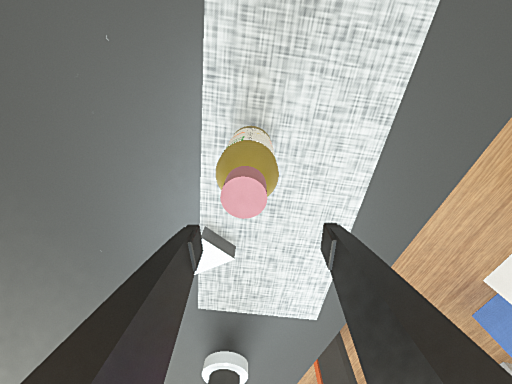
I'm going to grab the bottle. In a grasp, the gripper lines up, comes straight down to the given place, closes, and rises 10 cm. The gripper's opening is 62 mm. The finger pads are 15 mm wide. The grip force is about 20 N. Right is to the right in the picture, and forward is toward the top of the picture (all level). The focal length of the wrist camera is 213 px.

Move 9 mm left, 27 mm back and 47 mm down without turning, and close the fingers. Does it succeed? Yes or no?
No

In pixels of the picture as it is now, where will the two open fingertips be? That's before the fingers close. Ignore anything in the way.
(209, 229) and (289, 228)

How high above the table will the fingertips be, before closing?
106 mm

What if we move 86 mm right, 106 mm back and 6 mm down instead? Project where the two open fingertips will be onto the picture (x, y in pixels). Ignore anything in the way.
(333, 348) and (416, 348)

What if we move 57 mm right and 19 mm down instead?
(304, 219) and (409, 217)

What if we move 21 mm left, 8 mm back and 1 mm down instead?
(166, 248) and (280, 246)

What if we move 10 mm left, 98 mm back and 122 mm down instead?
(226, 241) and (276, 240)
